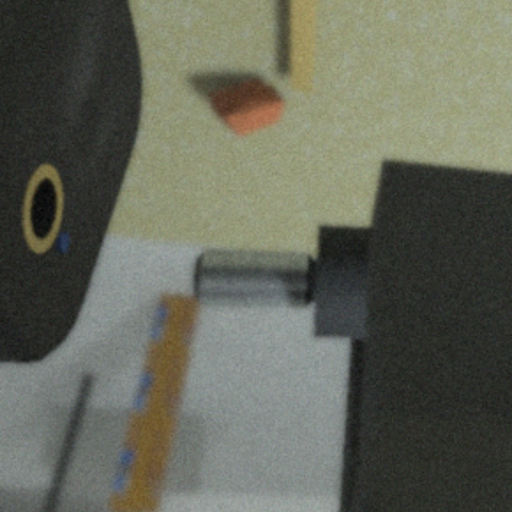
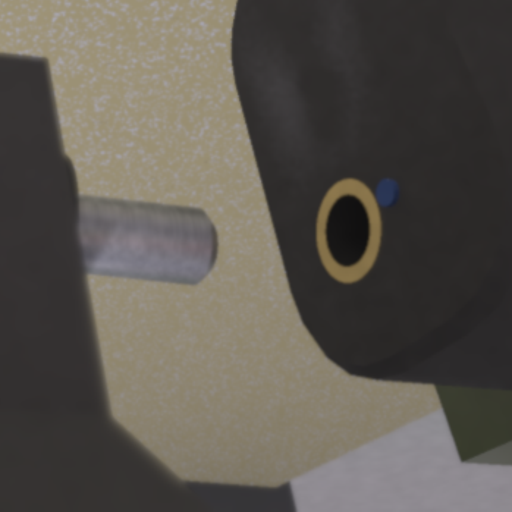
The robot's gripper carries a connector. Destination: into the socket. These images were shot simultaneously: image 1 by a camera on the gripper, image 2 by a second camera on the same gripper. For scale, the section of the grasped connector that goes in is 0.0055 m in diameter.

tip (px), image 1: (196,277)
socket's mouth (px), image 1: (43,208)
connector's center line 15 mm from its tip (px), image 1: (357,281)
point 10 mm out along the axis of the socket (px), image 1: (158,217)
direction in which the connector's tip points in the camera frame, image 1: [-0.99, -0.04, -0.14]
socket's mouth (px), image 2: (347,230)
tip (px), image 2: (206,247)
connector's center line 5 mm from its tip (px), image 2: (138,239)
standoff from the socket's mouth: 13.9 mm
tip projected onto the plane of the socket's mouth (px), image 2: (386,263)
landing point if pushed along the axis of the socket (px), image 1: (37,266)

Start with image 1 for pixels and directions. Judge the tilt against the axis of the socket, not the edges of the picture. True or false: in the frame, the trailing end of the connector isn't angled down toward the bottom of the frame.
True

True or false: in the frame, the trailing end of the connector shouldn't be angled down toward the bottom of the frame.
False

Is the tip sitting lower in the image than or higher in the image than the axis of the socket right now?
lower

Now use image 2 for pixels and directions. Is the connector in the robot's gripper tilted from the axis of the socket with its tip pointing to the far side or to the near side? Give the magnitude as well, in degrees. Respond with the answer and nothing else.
near side, 2 degrees

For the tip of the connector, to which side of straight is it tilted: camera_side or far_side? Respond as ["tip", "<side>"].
["tip", "camera_side"]
